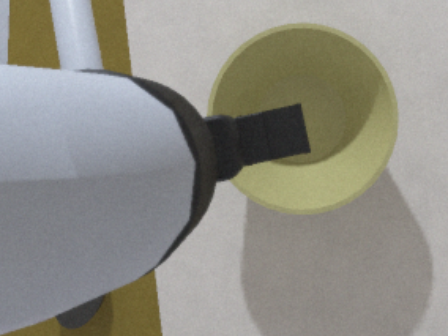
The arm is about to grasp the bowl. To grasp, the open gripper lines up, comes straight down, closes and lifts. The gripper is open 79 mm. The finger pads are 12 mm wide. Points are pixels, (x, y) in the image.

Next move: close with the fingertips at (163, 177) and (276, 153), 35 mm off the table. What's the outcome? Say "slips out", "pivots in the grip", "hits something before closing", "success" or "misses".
pivots in the grip
